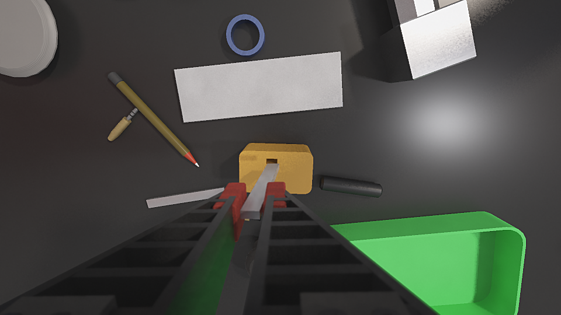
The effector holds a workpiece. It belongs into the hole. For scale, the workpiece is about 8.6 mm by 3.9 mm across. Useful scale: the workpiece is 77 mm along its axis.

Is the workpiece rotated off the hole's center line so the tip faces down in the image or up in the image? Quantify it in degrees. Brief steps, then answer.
Tip at [273, 166]
50 mm back along its center line: [260, 191]
If it were straight, that would be at [269, 190]
The difference has a component of 1.6 px down in the image
At about 1.78 px/mm, that's 1.6 / 1.78 = 0.9 mm
Its back end leans asin(0.9 / 50) = 1° that way, so its tip points up in the image
So: Up, 1°
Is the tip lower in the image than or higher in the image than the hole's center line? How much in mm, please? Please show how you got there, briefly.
Tip at [273, 166], hole at [271, 161]
Gap along the axis ≈ 19.8 mm
Pushed straight in, it lands at [274, 159]
Its miss has a component of 1.8 px up in the image
Scale that way ≈ 1.23 px/mm
Offset = 1.8 / 1.23 = 1.5 mm
So: Higher, 1.5 mm
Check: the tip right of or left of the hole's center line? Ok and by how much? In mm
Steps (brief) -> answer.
Tip at [273, 166], hole at [271, 161]
Gap along the axis ≈ 19.8 mm
Pushed straight in, it lands at [274, 159]
Its miss has a component of 3.0 px right
Scale that way ≈ 1.26 px/mm
Offset = 3.0 / 1.26 = 2.4 mm
So: Right, 2.4 mm
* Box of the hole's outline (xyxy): [265, 158, 277, 164]
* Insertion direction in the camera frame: [0.02, -0.23, 0.97]
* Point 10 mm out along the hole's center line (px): [270, 164]
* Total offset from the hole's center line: 2.8 mm
